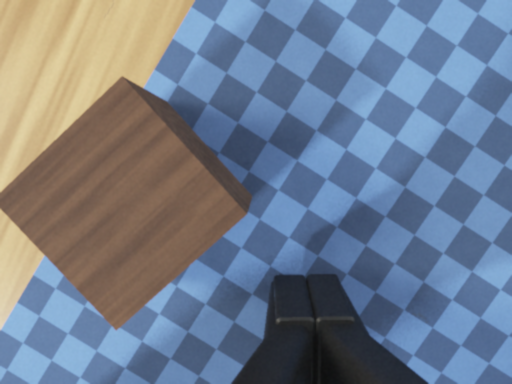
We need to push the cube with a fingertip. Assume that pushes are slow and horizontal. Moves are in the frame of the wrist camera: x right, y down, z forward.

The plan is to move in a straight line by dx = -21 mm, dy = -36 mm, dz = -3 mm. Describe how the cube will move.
It slides, and turns counterclockwise by about 40° (seen from above).
